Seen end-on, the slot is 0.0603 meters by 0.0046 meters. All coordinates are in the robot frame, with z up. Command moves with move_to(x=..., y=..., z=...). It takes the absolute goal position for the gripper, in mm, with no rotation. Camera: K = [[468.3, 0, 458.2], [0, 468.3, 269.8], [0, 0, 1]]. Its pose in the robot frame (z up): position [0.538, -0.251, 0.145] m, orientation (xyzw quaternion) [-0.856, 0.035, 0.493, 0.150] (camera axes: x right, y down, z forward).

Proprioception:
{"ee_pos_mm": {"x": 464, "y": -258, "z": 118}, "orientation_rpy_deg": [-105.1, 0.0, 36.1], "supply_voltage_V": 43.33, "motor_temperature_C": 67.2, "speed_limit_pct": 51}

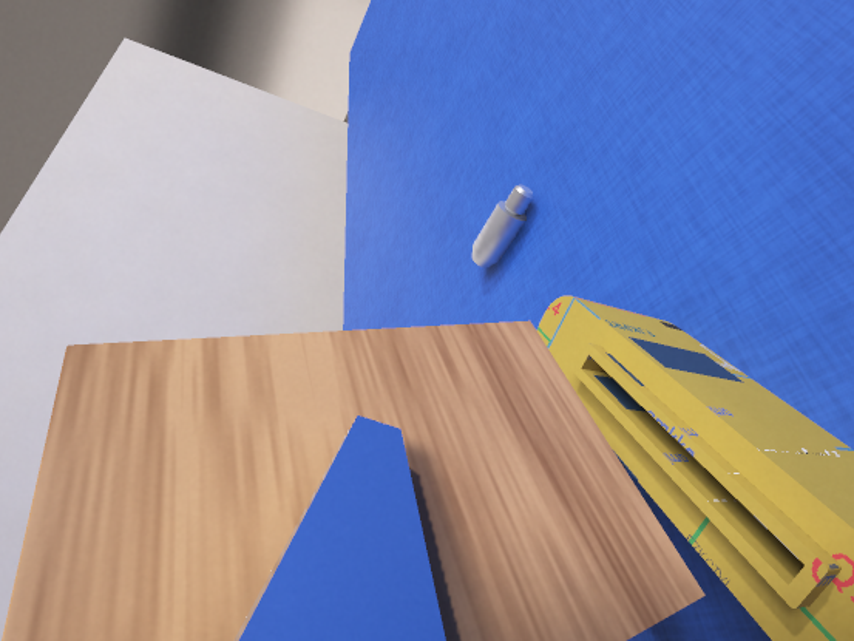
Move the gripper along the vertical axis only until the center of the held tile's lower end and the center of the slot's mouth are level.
move_to(x=464, y=-258, z=97)
